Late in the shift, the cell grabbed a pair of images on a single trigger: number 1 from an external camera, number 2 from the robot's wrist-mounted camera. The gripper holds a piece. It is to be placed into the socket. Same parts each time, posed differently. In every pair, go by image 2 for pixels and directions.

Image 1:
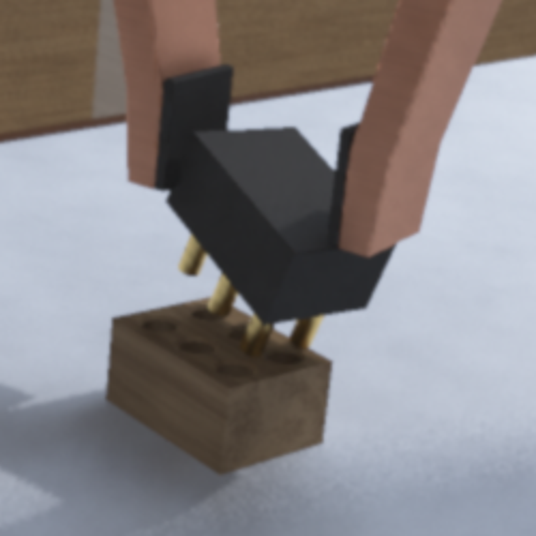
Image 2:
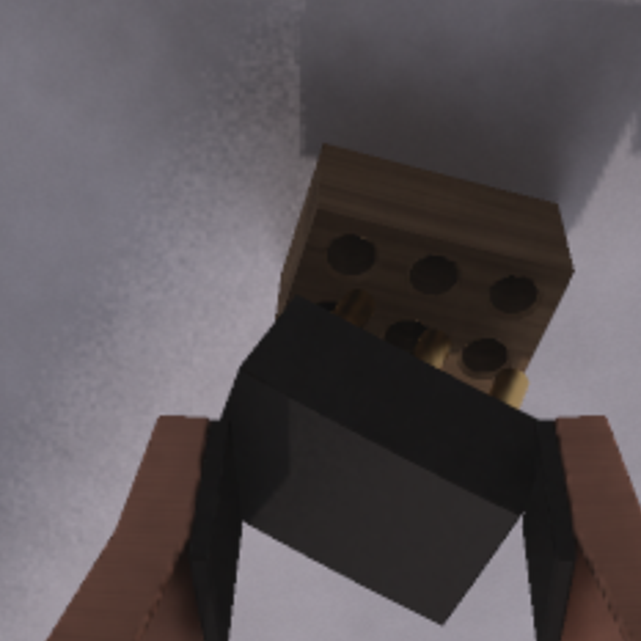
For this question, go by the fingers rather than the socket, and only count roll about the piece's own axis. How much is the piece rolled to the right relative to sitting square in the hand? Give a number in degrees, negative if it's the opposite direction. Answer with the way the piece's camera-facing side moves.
20.6

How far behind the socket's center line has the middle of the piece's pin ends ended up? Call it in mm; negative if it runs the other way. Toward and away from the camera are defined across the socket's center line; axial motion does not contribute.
6.9

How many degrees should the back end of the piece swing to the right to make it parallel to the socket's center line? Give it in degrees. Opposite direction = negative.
19.3

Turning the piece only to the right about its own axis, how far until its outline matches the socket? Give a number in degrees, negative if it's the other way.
-2.8
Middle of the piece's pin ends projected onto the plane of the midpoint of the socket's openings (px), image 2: (419, 348)

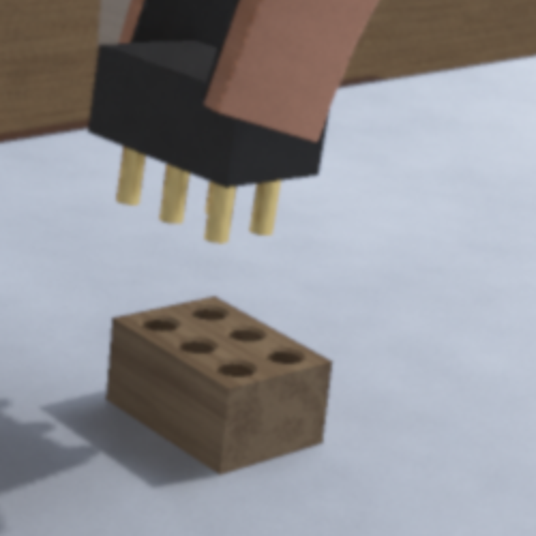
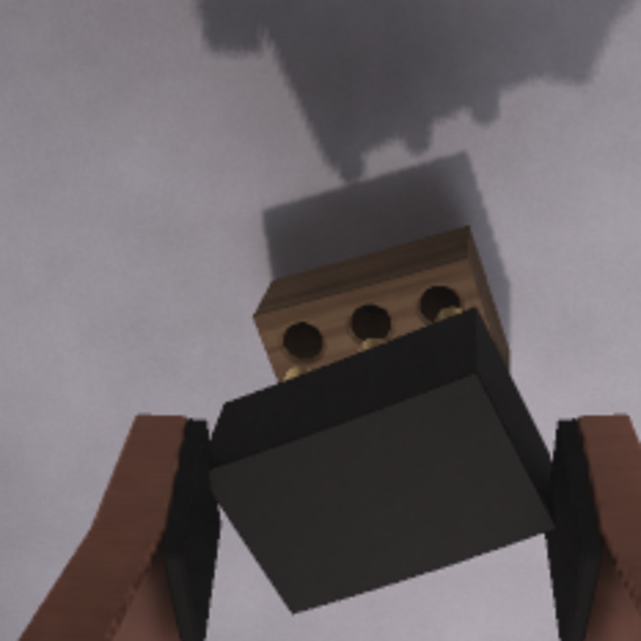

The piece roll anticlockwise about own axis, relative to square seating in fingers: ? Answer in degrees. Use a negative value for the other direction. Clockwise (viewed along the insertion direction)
25.7

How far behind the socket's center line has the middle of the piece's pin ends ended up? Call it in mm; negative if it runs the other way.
-7.1

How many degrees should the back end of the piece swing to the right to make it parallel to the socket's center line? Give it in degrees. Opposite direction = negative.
-2.1

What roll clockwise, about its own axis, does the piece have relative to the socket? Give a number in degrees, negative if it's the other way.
-7.1
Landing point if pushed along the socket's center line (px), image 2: (406, 321)

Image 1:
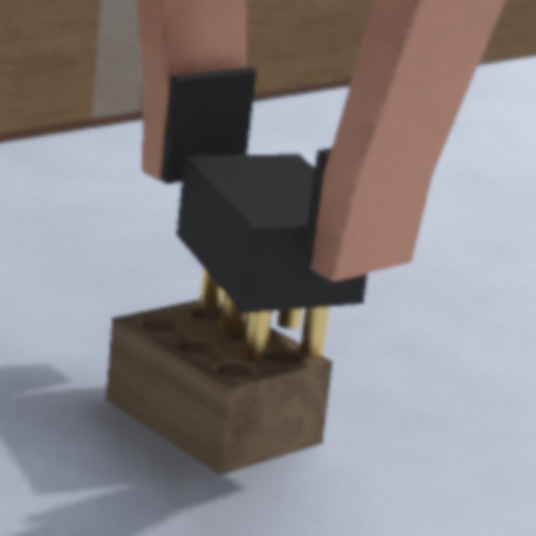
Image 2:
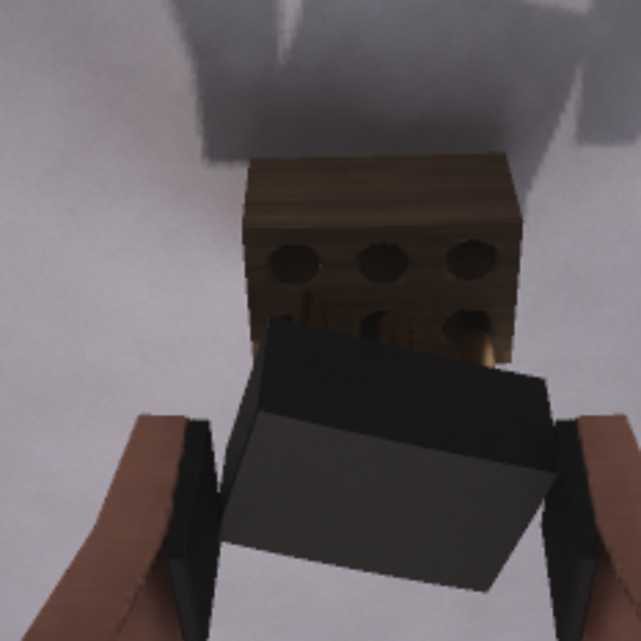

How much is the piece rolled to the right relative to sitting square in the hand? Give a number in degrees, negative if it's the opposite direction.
17.2

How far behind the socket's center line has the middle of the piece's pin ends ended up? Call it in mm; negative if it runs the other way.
9.4

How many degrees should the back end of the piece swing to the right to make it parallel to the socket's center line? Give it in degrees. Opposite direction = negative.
2.3

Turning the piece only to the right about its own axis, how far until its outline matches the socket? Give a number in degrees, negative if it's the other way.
-17.2
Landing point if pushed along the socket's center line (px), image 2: (381, 351)

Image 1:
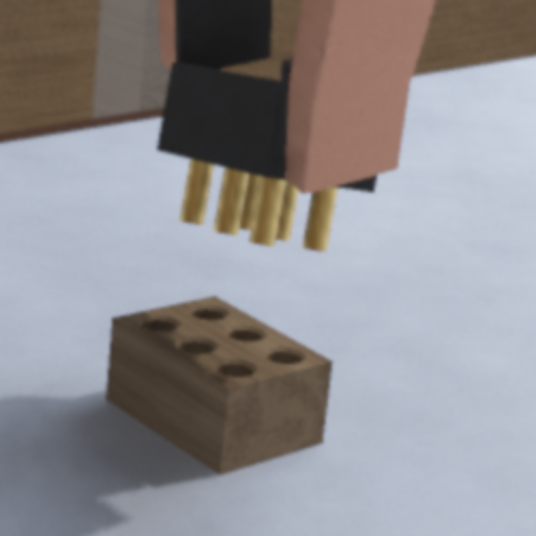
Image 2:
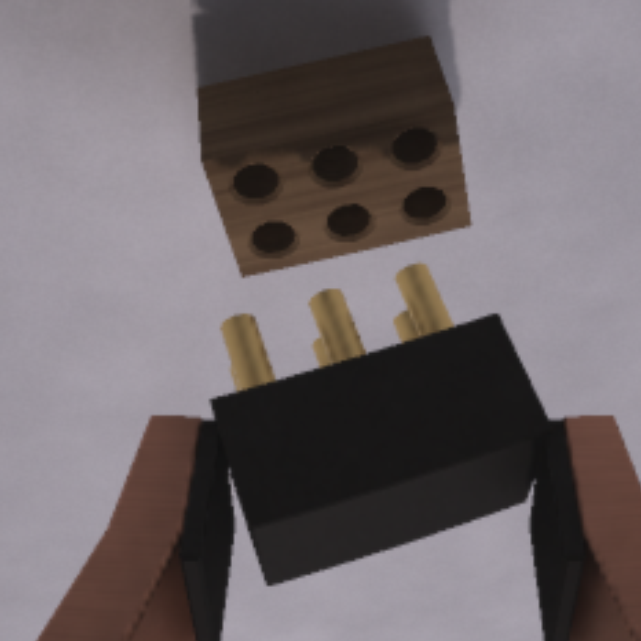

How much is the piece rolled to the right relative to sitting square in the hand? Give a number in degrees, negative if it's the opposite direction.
0.8

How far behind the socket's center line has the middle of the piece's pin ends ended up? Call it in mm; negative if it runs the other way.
0.4

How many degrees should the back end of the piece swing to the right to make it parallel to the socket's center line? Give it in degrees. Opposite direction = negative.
-9.0

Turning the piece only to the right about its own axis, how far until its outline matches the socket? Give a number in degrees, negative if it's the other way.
-6.5
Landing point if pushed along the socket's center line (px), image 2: (306, 204)

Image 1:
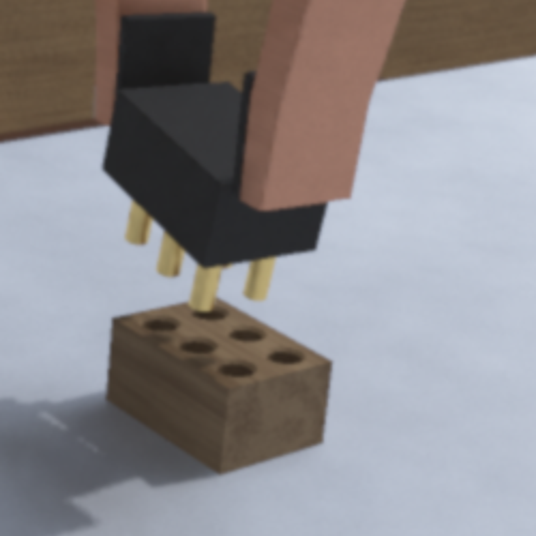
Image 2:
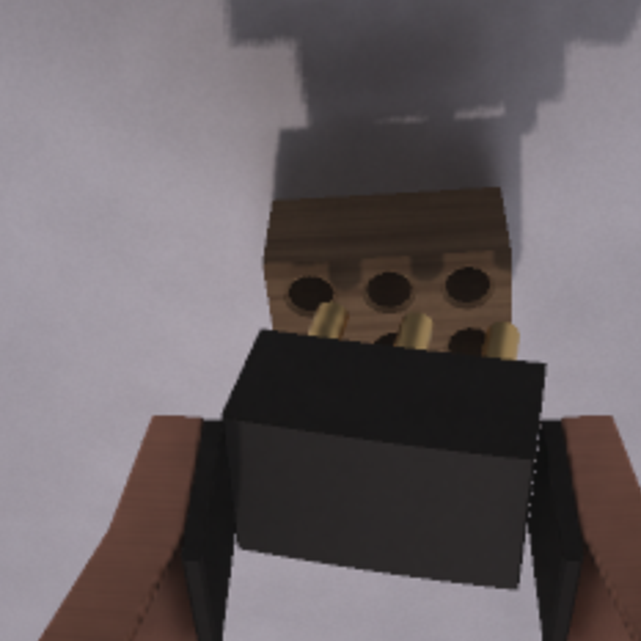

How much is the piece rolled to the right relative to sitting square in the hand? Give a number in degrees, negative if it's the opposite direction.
0.0

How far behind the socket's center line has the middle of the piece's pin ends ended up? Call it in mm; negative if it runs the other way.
-5.4

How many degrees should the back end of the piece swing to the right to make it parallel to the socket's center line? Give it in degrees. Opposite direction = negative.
11.1

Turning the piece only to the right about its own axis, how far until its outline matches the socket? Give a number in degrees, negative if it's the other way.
-4.0
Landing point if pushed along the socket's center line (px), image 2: (413, 295)

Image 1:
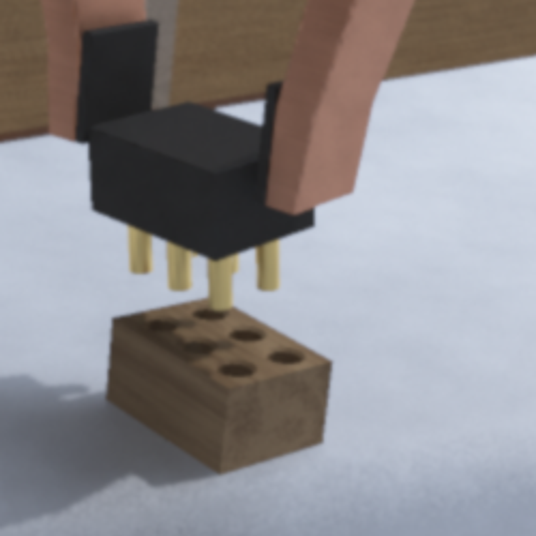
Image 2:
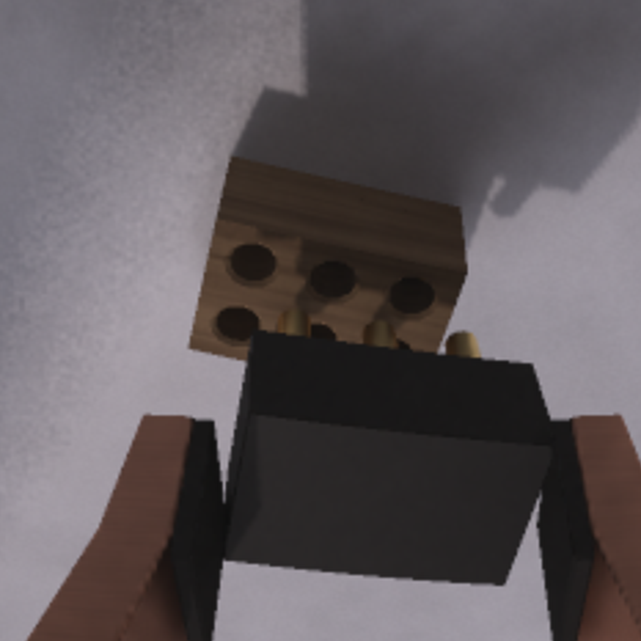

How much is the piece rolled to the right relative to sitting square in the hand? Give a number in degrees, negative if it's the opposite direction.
11.5

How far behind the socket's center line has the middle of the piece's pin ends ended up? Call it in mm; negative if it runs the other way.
1.7

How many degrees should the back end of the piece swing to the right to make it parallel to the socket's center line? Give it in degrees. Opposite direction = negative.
-3.9

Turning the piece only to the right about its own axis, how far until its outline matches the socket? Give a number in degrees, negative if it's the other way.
2.9
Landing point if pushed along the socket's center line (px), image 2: (370, 324)
